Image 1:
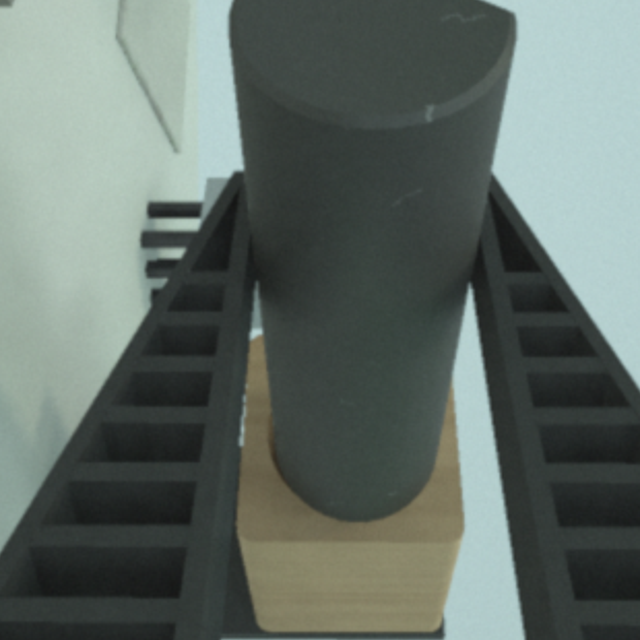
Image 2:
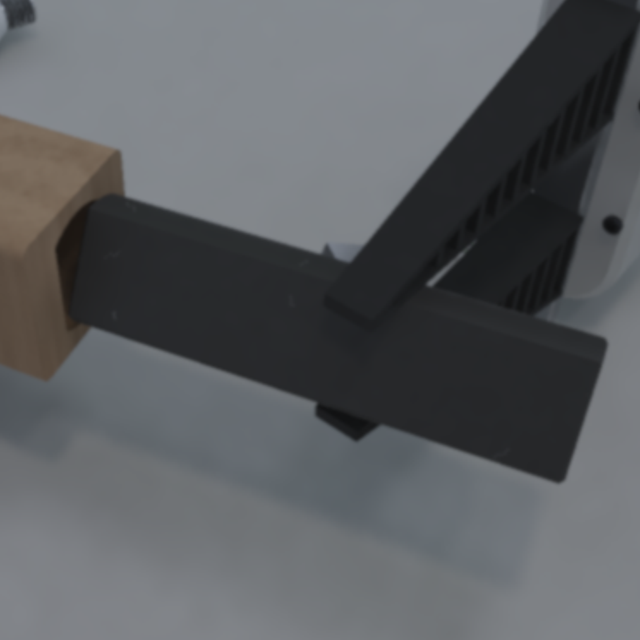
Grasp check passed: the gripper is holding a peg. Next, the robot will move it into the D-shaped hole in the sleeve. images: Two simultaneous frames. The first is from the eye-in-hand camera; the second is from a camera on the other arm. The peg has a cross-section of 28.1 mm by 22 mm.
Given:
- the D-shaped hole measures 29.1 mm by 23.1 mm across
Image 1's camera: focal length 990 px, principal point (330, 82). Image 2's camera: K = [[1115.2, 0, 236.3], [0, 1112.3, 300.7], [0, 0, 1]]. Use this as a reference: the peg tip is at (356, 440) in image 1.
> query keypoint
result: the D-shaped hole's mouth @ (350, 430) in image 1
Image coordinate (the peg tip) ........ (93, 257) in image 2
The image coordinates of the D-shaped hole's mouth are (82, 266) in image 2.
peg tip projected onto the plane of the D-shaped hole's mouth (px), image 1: (356, 443)
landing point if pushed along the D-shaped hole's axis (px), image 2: (88, 255)
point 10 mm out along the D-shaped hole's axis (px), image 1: (350, 404)
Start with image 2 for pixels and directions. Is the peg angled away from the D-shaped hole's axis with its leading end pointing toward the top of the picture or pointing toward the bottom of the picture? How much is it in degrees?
down, 0.8°
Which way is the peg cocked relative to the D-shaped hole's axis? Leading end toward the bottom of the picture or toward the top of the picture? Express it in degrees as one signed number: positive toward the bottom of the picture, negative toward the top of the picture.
0.8
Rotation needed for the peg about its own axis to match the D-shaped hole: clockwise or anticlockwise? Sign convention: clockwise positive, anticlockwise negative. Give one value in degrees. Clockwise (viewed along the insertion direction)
-31.8
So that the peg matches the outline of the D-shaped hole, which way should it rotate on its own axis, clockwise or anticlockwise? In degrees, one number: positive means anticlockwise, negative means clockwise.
31.8
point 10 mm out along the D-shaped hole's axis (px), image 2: (124, 280)
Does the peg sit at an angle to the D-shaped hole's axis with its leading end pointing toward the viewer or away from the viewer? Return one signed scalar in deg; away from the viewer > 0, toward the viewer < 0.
-0.5
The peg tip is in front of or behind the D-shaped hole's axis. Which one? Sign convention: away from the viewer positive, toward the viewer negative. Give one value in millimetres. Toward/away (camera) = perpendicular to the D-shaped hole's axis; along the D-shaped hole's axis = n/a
0.8
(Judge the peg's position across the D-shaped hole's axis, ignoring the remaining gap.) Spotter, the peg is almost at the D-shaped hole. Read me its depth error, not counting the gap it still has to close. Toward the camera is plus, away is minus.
-0.8 mm
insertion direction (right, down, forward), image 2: [-0.91, -0.30, 0.30]
